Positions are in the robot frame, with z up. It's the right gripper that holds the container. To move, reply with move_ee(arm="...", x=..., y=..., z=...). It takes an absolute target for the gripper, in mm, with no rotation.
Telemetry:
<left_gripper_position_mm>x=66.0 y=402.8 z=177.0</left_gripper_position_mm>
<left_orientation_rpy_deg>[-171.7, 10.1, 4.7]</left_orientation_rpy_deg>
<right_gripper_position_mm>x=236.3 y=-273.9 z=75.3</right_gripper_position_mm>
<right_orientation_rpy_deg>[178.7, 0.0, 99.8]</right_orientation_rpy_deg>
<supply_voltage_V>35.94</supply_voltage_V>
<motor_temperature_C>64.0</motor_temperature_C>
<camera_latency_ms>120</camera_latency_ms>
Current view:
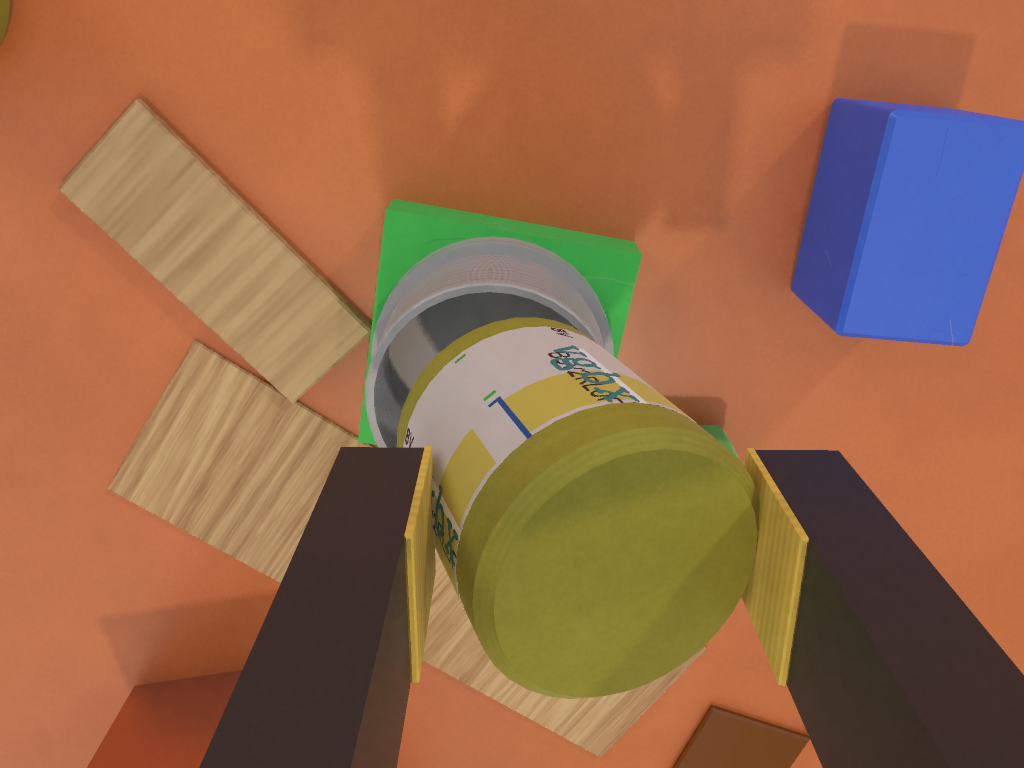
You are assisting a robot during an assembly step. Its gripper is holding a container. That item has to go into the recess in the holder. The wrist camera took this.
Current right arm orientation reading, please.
[178.7, 0.0, 99.8]

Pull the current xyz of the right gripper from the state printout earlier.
x=236.3 y=-273.9 z=75.3
